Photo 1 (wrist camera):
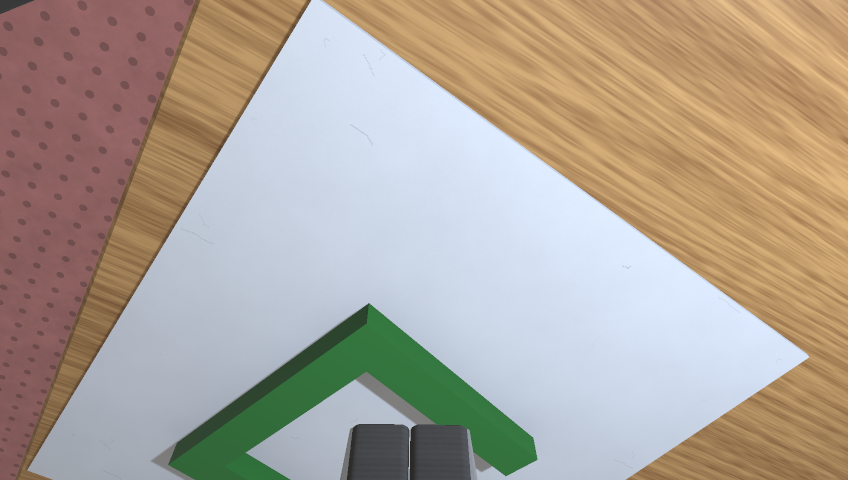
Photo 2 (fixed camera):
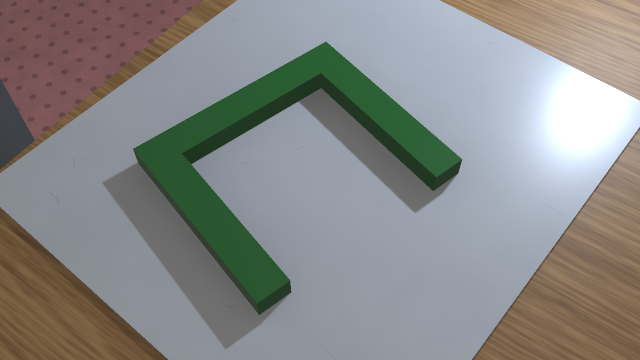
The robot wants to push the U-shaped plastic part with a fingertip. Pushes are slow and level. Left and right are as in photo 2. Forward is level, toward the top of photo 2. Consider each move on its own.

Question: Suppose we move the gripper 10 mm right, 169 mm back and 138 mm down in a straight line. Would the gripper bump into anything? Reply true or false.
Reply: true

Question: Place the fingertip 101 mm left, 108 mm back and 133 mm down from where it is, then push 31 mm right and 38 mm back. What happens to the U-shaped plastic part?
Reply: It slides along with almost no turn.

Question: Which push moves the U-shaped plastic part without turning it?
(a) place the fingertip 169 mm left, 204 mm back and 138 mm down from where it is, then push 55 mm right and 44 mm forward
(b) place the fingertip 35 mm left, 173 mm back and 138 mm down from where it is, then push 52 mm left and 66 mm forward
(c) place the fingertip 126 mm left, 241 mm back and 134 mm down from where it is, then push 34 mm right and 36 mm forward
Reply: (c)

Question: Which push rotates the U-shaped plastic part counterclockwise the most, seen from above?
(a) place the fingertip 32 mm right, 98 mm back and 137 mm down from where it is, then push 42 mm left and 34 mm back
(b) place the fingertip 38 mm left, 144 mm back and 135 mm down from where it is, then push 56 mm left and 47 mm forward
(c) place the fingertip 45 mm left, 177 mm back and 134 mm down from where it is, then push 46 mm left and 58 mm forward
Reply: (b)

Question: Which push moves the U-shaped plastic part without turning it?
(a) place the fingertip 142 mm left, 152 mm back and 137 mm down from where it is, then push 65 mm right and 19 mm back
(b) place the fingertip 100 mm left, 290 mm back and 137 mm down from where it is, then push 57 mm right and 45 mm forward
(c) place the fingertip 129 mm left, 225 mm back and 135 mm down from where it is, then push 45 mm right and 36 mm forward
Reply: (c)

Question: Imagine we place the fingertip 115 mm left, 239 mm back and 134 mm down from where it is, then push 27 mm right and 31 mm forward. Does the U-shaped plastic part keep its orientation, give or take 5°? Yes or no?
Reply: Yes

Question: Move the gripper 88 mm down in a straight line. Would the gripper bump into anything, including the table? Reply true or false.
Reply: false

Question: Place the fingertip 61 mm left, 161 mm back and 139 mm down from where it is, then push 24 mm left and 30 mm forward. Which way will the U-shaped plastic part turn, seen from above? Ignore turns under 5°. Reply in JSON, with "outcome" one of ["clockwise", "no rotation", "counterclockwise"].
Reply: {"outcome": "no rotation"}
